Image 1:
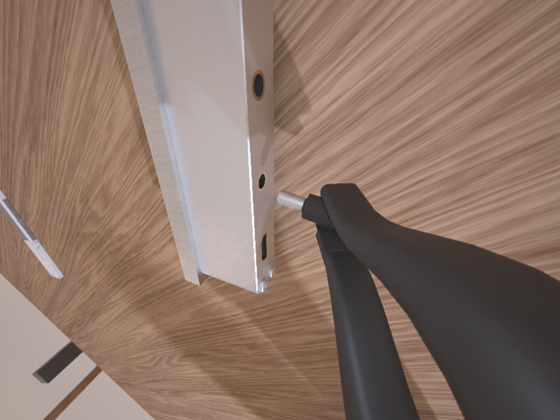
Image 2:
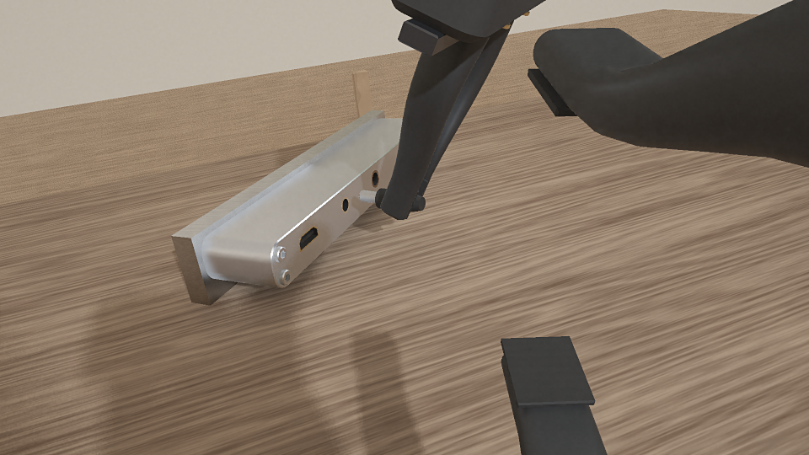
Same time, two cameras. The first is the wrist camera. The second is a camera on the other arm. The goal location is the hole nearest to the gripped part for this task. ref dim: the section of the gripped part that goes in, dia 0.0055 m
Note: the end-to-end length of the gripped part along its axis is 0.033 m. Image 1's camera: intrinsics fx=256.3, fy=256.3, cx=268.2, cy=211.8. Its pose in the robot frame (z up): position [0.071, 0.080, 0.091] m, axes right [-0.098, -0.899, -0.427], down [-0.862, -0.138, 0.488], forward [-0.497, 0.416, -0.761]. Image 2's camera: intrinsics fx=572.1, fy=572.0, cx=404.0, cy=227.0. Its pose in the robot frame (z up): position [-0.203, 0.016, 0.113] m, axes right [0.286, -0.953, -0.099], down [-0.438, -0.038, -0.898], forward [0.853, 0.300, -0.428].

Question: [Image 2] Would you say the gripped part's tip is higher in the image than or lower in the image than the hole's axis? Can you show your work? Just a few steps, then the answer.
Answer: Leading end at (361, 195), hole at (345, 205)
Gap along the axis ≈ 10.2 mm
Pushed straight in, it lands at (342, 194)
Its miss has a component of 10.4 px toward the top of the picture
Scale that way ≈ 2.07 px/mm
Offset = 10.4 / 2.07 = 5.0 mm
=> Higher
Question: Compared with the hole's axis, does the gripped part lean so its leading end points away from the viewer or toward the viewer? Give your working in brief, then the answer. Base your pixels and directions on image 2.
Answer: If it were straight, the gripped part would be seen about 63° from end-on
It's seen about 56° from end-on
Its tail end leans 63 - 56 = 7° toward the viewer, so its leading end points away from the viewer
=> Away
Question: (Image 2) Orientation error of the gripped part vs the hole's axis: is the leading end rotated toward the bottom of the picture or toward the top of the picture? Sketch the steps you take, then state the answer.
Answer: Leading end at (361, 195)
30 mm back along its center line: (416, 203)
If it were straight, that would be at (420, 199)
The difference has a component of 4.0 px toward the bottom of the picture
At about 2.23 px/mm, that's 4.0 / 2.23 = 1.8 mm
Its tail end leans asin(1.8 / 30) = 3° that way, so its leading end points toward the top of the picture
=> Up
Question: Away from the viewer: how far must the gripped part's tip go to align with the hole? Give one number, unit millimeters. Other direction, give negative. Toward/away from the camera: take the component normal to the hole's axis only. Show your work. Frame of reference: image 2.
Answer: Image 2: leading end at (361, 195), hole at (345, 205)
Image 1: leading end at (278, 196), hole at (261, 181)
Let g be the gap along the axis, d the offset away from image 2's camera, and s the offset downward in image 2
s ≈ -5.0 mm
In image 2 it looks 7.1 mm out along the axis: 0.88 g + 0.47 d = 7.1
In image 1 it looks 4.2 mm across the axis (down is positive): -1.0 d - 0.05 s = 4.2
Solving: g = 10.2 mm, d = -4.0 mm
=> 4.0
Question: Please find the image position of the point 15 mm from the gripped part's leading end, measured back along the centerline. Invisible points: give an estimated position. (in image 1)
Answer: (316, 209)
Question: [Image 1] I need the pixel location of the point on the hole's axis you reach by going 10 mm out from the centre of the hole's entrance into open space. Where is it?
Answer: (284, 185)
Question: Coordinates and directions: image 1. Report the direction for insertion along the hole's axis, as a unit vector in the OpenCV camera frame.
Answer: [-0.90, -0.22, 0.37]
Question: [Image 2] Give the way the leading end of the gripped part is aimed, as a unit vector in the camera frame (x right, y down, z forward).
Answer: [-0.86, -0.14, 0.49]
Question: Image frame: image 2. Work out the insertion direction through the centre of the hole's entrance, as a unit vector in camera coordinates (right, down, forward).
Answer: [-0.92, -0.08, 0.38]
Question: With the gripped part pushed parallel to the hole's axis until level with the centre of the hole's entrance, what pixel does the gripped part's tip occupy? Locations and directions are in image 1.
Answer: (254, 191)
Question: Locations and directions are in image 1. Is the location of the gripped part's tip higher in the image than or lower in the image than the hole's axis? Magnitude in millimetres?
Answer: Lower, 4.4 mm
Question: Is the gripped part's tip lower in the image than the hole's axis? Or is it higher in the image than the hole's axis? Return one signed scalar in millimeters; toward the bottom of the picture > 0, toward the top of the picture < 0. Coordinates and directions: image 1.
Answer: 4.4
